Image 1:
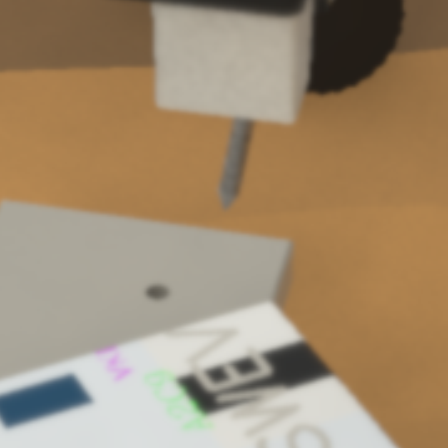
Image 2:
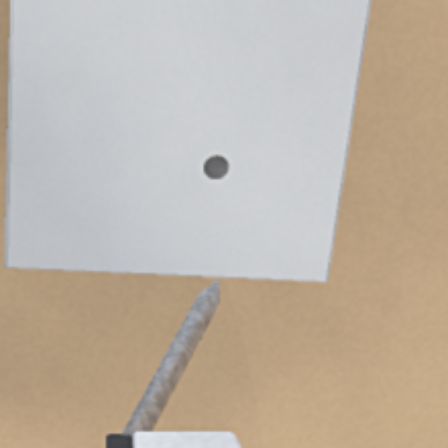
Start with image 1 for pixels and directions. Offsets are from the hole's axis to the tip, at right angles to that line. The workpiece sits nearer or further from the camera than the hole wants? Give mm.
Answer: Nearer, 1.2 mm.

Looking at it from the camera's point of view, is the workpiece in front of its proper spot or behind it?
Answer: front

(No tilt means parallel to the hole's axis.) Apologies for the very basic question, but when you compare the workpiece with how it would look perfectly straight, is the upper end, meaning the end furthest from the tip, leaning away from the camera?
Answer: No

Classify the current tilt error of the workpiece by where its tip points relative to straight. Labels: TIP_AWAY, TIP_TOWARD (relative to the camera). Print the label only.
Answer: TIP_AWAY

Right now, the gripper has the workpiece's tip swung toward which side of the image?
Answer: Left

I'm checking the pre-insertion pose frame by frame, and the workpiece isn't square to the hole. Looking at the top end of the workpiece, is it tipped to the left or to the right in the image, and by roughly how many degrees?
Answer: To the right, about 5°

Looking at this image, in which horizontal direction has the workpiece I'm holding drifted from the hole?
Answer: To the right.
